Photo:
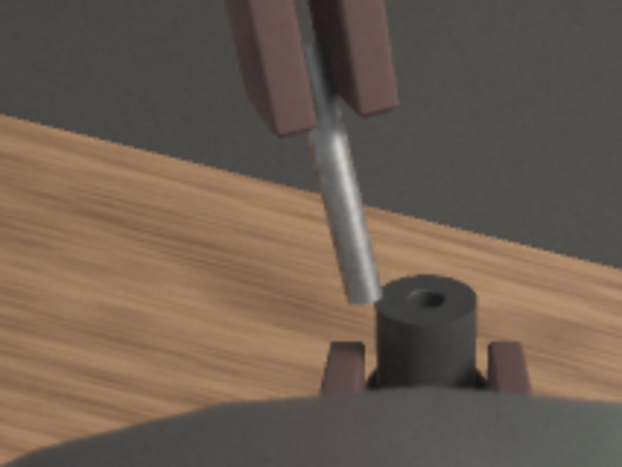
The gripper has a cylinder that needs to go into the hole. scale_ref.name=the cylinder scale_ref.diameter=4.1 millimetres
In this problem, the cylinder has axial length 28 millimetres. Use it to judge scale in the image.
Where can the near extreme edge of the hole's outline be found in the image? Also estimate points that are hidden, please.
(426, 307)
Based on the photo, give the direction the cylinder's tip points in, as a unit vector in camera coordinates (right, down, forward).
[0.20, 0.91, 0.36]
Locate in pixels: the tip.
(365, 299)
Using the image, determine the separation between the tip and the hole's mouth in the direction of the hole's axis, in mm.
5.5
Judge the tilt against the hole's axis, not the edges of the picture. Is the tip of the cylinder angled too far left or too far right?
Too far right
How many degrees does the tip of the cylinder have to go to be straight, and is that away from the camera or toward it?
13°, away from the camera
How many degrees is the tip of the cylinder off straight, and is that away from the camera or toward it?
13°, toward the camera
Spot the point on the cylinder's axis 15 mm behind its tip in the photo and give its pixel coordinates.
(334, 167)
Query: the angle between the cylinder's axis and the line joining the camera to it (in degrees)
75
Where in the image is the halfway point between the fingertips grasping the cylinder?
(321, 106)
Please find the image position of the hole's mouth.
(426, 298)
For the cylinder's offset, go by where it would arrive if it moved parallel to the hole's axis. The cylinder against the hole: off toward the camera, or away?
toward the camera
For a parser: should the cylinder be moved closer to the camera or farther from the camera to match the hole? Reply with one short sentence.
It should be moved farther from the camera.
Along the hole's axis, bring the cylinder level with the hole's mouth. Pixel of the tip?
(366, 340)
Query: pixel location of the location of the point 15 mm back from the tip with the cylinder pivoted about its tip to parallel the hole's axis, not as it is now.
(360, 172)
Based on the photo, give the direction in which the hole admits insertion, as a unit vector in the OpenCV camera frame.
[0.00, 0.82, 0.57]
